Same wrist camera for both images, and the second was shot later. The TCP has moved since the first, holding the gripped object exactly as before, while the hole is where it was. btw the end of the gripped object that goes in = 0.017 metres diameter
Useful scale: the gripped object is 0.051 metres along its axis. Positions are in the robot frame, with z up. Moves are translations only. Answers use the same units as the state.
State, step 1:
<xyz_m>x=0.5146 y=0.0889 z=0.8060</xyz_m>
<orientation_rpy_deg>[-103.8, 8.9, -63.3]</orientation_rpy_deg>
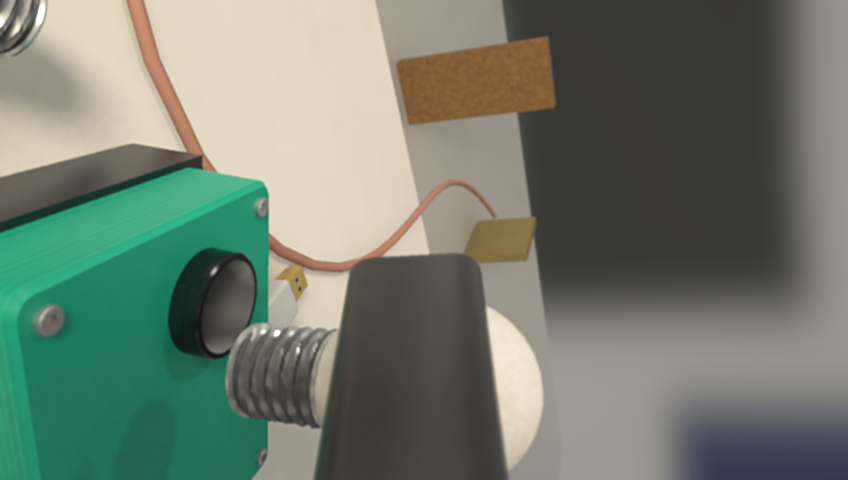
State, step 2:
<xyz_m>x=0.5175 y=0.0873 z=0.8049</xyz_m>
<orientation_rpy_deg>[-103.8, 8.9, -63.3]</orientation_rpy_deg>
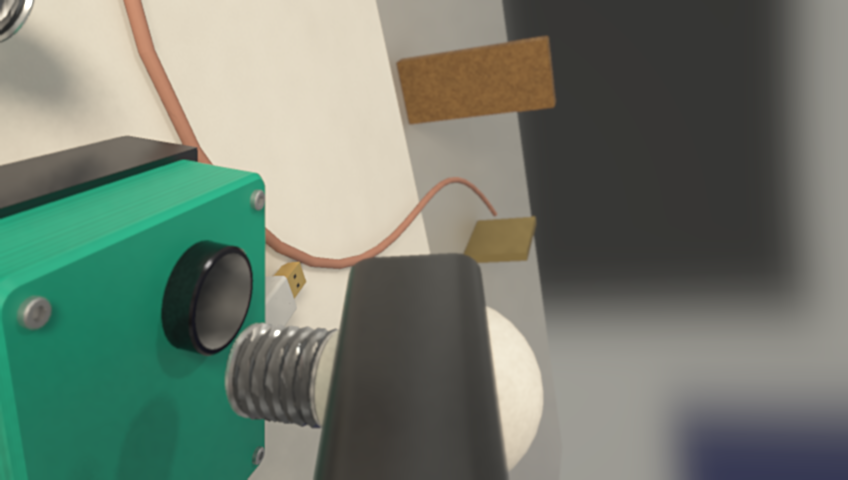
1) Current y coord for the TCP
0.0873
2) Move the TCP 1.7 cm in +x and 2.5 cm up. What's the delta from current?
x=0.0170 y=0.0000 z=0.0250
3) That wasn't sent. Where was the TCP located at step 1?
x=0.5146 y=0.0889 z=0.8060
